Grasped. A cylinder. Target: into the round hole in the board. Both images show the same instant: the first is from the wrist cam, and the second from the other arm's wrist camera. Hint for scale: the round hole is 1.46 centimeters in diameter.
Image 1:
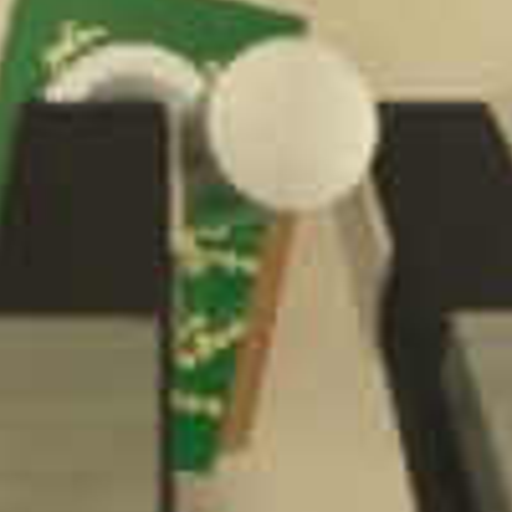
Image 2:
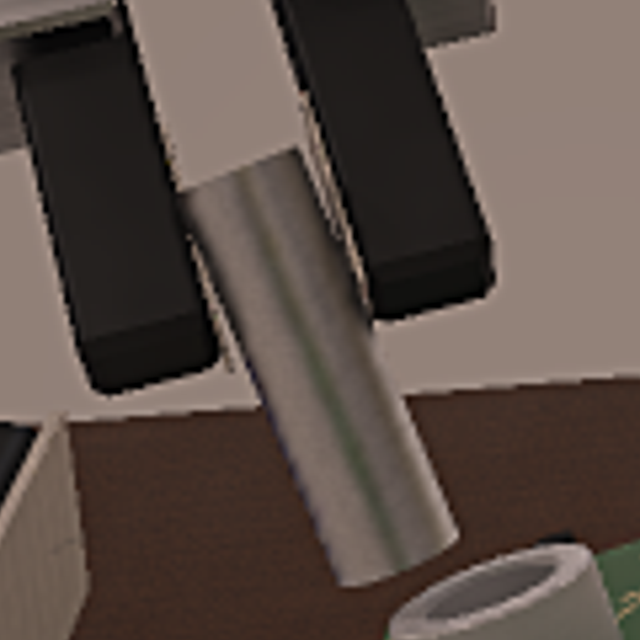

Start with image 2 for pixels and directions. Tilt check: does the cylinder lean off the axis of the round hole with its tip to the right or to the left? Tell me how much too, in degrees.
1° right

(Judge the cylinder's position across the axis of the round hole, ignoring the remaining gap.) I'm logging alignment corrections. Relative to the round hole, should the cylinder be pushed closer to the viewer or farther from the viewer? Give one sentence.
It should be pushed closer to the viewer.

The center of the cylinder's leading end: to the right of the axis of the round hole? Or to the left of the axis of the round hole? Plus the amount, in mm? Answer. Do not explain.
7.7 mm left

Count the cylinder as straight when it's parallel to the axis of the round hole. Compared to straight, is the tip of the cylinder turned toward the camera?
Yes

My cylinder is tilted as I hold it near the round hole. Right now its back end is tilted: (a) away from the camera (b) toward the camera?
a
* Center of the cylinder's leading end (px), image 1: (202, 171)
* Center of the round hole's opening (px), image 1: (133, 134)
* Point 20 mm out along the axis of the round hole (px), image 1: (149, 106)
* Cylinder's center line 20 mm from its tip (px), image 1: (235, 154)
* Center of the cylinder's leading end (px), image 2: (398, 559)
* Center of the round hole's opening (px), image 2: (489, 587)
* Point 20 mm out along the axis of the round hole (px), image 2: (421, 410)
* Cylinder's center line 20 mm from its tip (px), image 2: (325, 384)
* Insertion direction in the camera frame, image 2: [0.34, 0.92, 0.19]
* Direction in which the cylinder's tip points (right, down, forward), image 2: [0.36, 0.92, 0.17]
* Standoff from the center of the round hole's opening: 5.3 mm
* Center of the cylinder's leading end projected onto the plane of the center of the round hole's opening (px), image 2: (416, 604)
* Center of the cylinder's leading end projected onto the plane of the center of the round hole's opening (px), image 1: (195, 176)

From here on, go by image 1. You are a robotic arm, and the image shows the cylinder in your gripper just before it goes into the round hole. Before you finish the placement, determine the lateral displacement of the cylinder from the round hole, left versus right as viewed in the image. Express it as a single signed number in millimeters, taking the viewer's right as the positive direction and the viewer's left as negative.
+7.5 mm

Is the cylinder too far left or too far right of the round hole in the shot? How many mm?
Right, 7.5 mm
